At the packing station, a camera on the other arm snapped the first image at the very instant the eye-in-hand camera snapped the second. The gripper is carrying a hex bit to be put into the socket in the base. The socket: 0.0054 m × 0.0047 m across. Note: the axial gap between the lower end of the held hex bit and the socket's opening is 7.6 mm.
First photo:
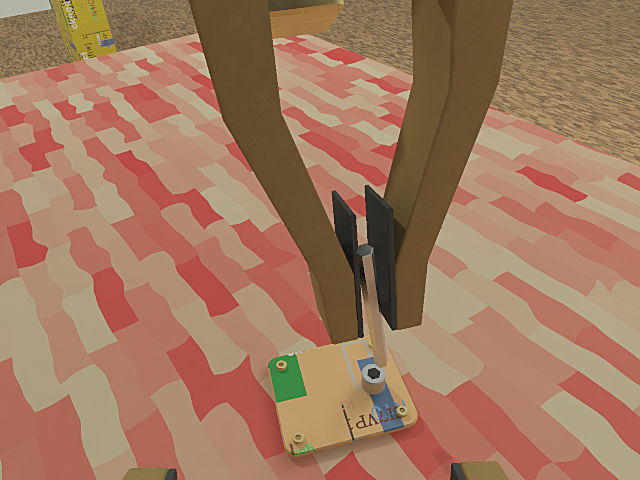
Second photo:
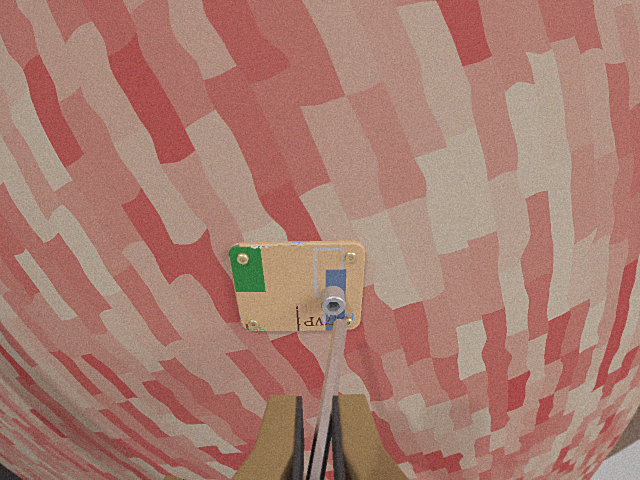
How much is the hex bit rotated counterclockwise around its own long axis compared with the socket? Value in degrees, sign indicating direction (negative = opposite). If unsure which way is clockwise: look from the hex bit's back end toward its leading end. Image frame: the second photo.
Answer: 0
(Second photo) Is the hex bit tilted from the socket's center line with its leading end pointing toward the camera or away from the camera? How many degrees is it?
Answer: 8° toward
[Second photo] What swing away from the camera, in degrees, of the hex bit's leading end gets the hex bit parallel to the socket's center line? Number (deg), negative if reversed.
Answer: 8
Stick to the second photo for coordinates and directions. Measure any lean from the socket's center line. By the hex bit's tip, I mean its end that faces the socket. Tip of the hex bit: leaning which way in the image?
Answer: Right
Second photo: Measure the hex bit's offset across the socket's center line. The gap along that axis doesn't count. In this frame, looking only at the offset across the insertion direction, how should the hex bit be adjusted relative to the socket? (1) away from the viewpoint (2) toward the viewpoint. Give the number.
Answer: 2
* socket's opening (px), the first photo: (373,373)
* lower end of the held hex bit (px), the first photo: (381,362)
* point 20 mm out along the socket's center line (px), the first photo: (375,340)
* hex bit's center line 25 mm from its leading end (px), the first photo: (376,329)
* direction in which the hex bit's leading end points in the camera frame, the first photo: [0.17, 0.63, 0.76]
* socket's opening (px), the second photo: (333,306)
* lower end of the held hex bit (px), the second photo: (340,322)
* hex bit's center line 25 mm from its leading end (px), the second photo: (331,383)
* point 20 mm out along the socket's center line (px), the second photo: (336,345)
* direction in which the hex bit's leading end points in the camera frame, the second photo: [0.15, -0.61, 0.77]
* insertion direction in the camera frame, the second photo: [-0.02, -0.49, 0.87]
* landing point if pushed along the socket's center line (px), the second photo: (339,308)
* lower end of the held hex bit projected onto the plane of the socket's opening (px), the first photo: (380,374)
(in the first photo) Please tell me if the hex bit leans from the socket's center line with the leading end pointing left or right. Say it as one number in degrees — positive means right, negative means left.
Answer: 6
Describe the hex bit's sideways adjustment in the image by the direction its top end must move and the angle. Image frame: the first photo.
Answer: Right, 6°
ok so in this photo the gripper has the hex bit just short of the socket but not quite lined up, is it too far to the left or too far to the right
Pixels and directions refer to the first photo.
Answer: too far to the right
